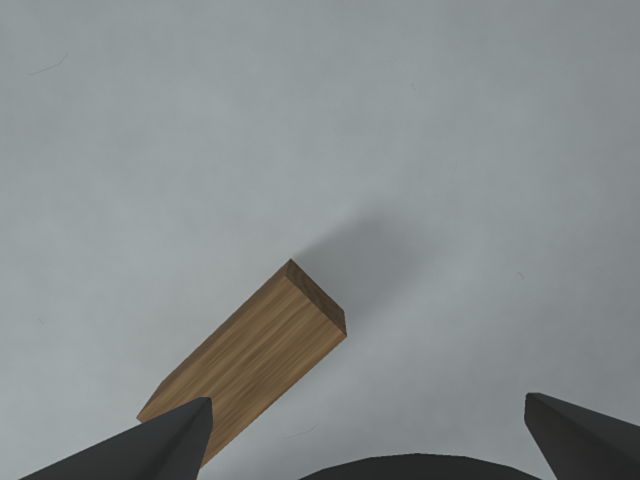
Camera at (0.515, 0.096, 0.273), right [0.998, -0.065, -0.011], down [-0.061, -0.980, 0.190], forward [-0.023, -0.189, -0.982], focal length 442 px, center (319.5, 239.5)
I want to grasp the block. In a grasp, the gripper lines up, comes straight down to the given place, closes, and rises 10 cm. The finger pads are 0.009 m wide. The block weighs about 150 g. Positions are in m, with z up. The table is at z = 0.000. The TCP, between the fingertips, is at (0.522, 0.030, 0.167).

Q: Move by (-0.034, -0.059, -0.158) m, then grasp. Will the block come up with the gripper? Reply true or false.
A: false

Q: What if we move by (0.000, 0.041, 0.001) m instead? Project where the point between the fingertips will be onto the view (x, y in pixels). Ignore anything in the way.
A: (360, 256)

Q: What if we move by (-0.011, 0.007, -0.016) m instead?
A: (323, 358)
